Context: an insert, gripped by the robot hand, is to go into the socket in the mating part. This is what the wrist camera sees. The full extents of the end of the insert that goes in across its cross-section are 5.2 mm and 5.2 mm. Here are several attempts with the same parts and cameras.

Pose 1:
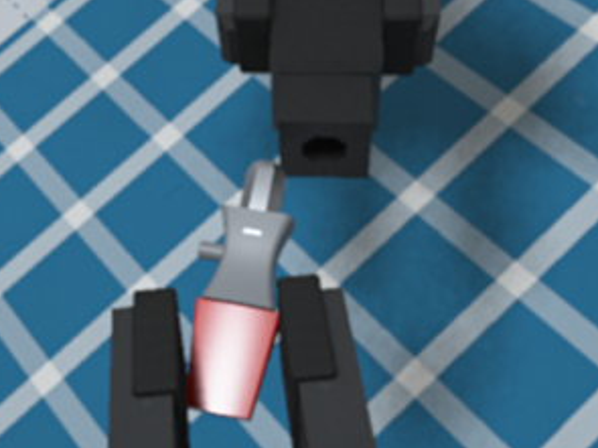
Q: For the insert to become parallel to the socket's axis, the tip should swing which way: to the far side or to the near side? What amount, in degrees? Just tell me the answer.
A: far side, 15°
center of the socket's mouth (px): (324, 150)
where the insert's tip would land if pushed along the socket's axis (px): (269, 149)
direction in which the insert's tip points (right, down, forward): [0.21, -0.90, 0.39]

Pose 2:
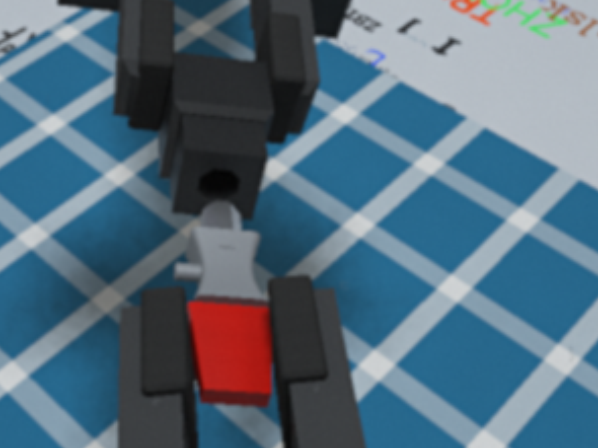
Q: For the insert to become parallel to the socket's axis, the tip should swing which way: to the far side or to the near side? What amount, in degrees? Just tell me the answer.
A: 0°
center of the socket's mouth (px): (219, 185)
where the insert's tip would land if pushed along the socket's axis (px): (217, 185)
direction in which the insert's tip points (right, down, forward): [-0.06, -0.61, 0.79]

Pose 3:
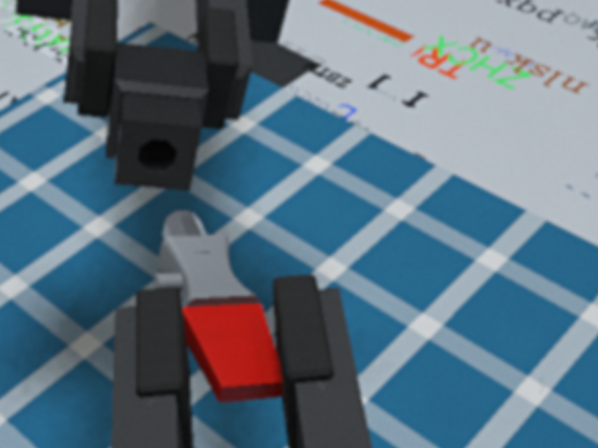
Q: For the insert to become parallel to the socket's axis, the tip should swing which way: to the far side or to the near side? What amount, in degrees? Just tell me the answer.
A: far side, 2°
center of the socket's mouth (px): (157, 156)
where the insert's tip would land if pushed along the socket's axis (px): (173, 146)
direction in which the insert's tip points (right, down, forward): [-0.30, -0.54, 0.79]

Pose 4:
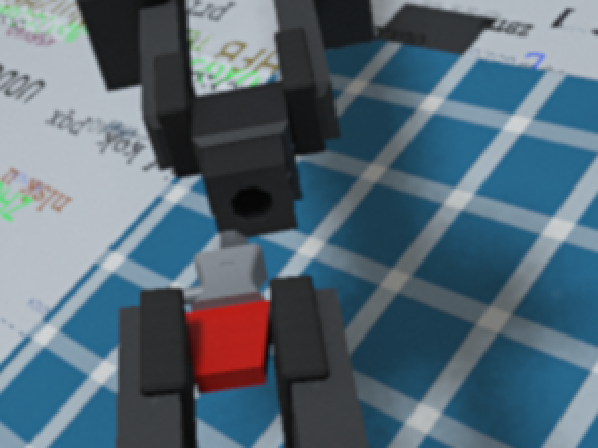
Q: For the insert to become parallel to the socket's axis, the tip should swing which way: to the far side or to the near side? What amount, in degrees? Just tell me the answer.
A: near side, 9°
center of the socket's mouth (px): (252, 204)
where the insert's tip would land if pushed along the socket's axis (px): (228, 209)
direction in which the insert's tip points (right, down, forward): [0.01, -0.38, 0.92]

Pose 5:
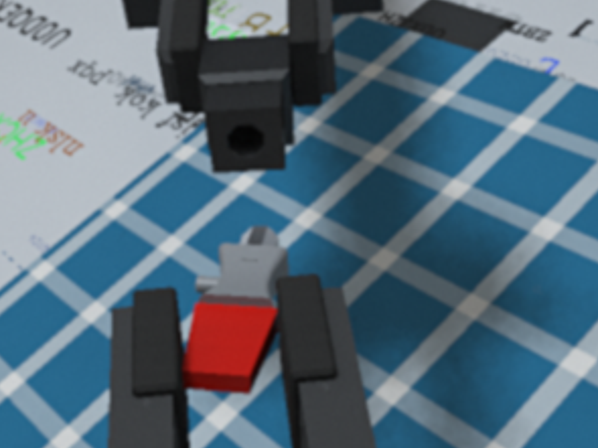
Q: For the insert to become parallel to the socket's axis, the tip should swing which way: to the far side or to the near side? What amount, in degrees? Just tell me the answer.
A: near side, 7°
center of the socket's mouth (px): (245, 140)
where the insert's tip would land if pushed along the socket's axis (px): (265, 142)
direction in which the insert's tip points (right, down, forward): [0.20, -0.42, 0.89]

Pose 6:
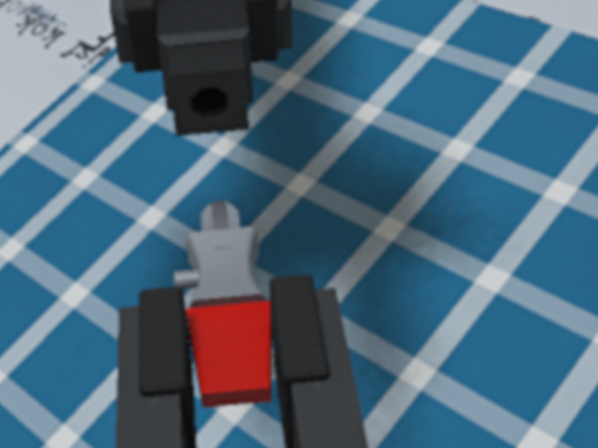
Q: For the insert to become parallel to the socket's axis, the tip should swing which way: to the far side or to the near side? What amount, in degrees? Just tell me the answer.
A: 0°
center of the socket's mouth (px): (209, 103)
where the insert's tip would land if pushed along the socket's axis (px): (209, 103)
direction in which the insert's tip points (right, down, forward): [-0.07, -0.60, 0.80]

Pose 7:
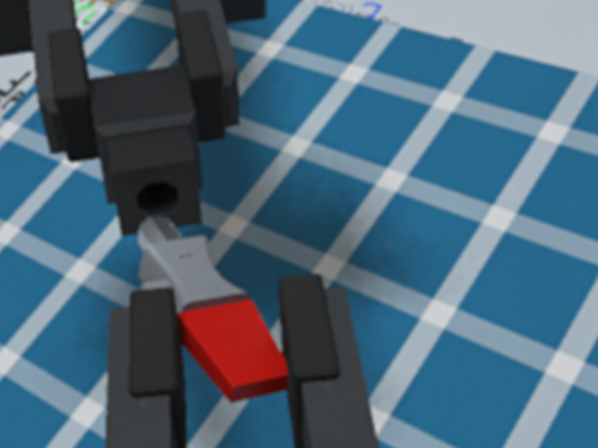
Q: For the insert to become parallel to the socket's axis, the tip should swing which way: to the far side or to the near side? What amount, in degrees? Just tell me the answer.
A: 0°
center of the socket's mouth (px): (157, 199)
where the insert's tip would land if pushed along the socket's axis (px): (146, 199)
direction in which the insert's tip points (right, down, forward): [-0.45, -0.50, 0.74]

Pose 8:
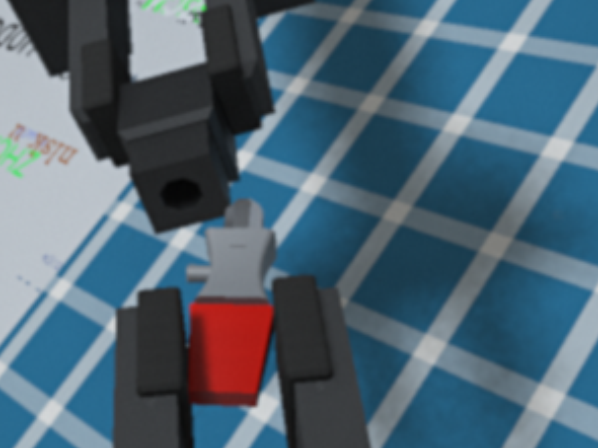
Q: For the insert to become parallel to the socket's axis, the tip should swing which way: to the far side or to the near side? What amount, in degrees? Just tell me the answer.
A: far side, 3°
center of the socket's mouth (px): (181, 195)
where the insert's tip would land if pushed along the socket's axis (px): (241, 175)
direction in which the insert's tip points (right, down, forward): [0.10, -0.62, 0.78]
